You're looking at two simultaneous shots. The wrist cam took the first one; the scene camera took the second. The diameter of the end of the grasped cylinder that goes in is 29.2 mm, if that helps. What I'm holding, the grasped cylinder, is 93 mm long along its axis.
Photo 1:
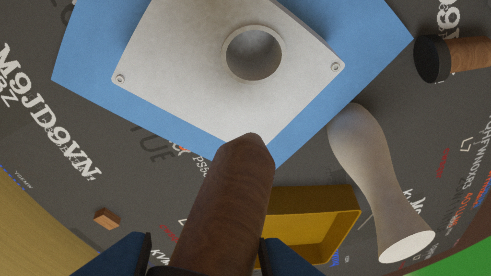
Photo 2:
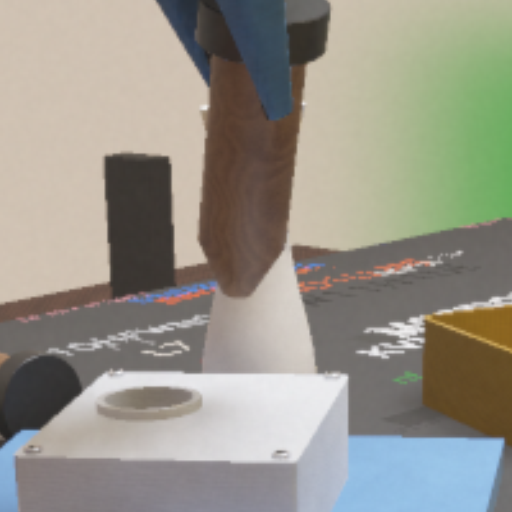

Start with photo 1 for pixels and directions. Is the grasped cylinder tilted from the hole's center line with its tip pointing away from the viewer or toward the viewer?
Away
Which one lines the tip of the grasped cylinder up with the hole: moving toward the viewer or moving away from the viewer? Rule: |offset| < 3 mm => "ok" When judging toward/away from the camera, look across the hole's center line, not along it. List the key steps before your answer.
Photo 1: tip at [252, 140], hole at [254, 56]
Photo 2: tip at [236, 291], hole at [148, 397]
Let g be the gap along the axis, d the offset away from photo 1's camera, and s the offset to the right in photo 1
s ≈ -8.0 mm
In photo 1 it looks 41.5 mm out along the axis: 0.41 g + 0.91 d + 0.06 s = 41.5
In photo 2 it looks 33.3 mm out along the axis: 0.97 g + 0.12 d + 0.2 s = 33.3
Solving: g = 32.1 mm, d = 31.7 mm
Final answer: Toward
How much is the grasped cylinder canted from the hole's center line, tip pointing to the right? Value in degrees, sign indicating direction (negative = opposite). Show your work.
Tip at [252, 140]
50 mm back along its center line: [226, 221]
If it were straight, that would be at [262, 224]
The difference has a component of 35.2 px to the left
At about 2.55 px/mm, that's 35.2 / 2.55 = 13.8 mm
Its rear end leans asin(13.8 / 50) = 16° that way, so its tip points to the right
Final answer: 16
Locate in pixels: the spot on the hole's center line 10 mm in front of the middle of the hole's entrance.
[255, 64]
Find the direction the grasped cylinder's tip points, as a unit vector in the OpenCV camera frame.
[0.22, -0.63, 0.75]
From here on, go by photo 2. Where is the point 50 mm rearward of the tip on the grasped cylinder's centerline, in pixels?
[251, 143]
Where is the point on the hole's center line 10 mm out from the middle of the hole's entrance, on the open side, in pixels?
[147, 368]
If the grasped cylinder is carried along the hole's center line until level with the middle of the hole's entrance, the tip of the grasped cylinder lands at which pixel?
[239, 386]
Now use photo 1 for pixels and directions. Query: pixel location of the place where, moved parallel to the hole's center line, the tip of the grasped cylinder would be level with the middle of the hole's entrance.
[248, 106]
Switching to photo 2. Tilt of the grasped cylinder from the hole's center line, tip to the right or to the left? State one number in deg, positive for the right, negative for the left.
-6
